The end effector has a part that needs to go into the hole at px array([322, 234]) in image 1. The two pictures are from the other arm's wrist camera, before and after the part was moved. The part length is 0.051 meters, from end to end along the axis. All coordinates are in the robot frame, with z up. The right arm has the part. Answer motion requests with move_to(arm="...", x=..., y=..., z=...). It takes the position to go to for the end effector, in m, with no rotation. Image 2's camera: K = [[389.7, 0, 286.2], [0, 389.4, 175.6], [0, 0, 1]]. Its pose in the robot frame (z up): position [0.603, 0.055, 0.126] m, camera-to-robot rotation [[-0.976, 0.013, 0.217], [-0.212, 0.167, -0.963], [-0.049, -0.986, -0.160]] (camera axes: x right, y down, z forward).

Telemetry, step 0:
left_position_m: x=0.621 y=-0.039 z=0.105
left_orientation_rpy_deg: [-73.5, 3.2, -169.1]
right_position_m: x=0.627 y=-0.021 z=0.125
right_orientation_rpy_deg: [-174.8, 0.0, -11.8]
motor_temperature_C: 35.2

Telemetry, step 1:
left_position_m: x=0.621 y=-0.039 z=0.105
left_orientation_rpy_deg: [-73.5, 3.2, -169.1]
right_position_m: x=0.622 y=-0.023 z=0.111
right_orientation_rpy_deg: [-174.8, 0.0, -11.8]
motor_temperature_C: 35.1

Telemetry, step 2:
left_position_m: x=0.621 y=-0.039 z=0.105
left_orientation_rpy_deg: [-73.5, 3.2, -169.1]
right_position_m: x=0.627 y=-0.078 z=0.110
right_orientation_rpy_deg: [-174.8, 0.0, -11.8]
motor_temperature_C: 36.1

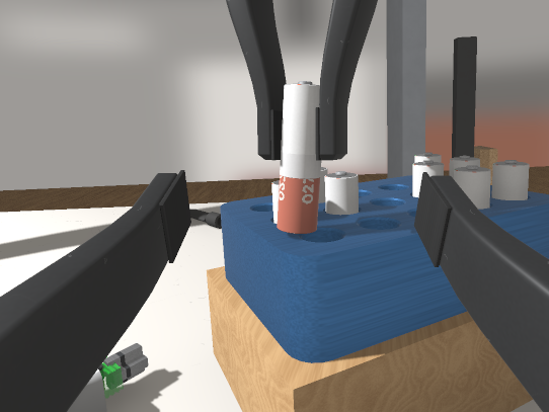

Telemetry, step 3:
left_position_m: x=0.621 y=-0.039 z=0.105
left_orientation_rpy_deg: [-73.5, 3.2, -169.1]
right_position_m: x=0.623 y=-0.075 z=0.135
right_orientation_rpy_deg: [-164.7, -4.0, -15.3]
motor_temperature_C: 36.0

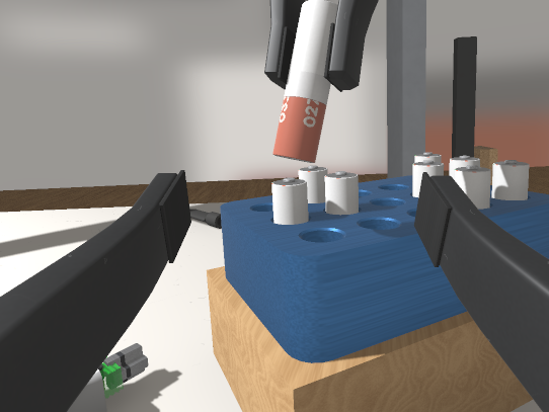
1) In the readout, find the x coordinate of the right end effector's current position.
0.623 m
